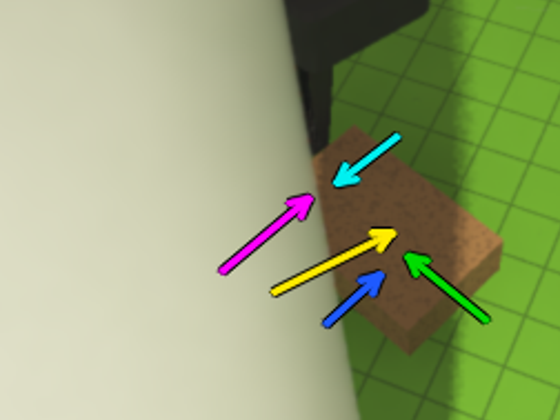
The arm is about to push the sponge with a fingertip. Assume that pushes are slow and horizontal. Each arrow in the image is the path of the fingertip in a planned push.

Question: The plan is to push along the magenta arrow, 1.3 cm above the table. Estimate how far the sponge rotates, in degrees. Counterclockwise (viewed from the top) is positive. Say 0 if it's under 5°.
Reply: -25
